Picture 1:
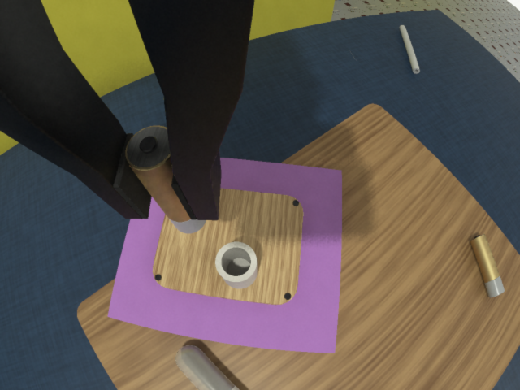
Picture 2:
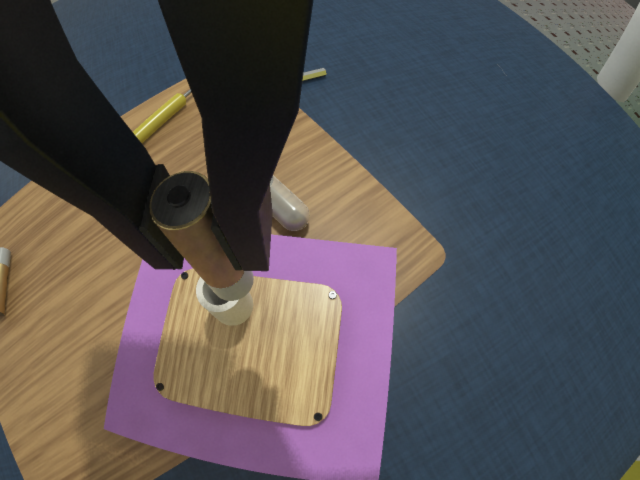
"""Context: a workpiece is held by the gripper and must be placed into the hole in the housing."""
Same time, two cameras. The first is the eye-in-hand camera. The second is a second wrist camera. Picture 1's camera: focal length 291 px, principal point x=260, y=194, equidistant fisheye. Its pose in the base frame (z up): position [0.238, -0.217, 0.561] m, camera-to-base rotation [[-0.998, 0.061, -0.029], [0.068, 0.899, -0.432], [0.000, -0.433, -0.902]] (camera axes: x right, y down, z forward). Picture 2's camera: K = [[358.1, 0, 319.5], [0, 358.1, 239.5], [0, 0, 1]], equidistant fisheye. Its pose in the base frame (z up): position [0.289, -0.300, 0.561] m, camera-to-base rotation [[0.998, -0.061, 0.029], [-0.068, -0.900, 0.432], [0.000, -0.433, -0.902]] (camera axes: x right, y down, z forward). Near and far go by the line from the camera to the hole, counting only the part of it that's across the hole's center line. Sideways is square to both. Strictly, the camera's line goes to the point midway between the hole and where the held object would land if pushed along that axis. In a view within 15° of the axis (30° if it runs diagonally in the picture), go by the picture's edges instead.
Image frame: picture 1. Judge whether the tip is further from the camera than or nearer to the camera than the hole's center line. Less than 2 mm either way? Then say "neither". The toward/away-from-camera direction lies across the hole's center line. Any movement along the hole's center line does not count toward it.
further
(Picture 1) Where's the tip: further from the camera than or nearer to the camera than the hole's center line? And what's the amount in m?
0.0160 m further
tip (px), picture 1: x=189, y=217
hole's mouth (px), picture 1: x=236, y=261
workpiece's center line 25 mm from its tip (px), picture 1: x=173, y=189
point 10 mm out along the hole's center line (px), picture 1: x=234, y=257
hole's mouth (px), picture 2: x=218, y=288
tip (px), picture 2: x=232, y=280
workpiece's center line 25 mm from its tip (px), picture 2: x=211, y=248
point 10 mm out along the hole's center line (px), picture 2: x=212, y=281
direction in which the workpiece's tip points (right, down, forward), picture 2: [0.00, 0.43, 0.90]
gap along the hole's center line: 0.0387 m
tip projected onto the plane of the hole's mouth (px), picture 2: x=253, y=310
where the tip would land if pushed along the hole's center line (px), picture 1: x=206, y=243
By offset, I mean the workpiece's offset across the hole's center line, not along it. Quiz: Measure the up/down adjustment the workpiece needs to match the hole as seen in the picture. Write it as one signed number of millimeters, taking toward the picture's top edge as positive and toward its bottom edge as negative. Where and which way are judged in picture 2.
+9.4 mm
